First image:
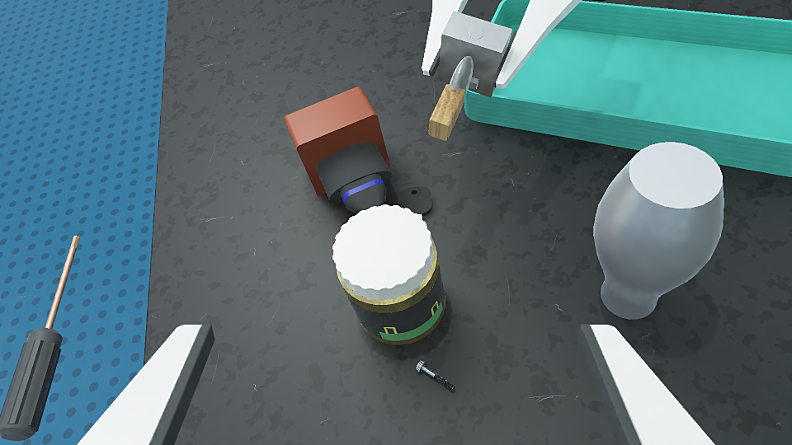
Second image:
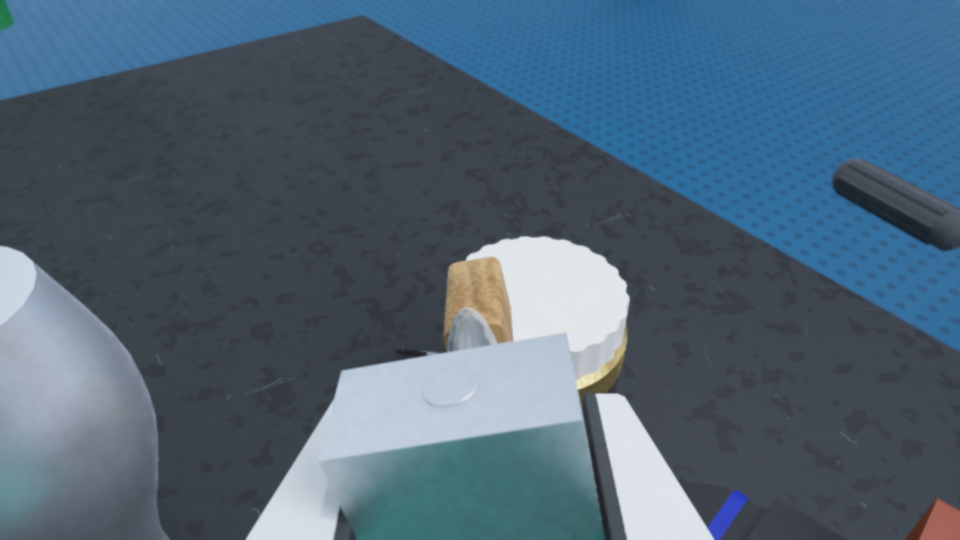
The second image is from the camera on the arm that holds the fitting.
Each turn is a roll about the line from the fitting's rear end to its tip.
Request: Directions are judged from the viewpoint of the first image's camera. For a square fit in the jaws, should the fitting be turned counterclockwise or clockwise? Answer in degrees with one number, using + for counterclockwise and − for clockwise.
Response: 12
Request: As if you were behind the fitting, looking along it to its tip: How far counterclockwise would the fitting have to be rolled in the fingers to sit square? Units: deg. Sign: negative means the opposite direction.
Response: -12
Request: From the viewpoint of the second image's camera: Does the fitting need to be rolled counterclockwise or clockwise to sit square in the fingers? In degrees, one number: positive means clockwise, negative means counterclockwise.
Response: 12
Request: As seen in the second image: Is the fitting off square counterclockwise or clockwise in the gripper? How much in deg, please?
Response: counterclockwise, 12°
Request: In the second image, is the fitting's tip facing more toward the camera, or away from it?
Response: away
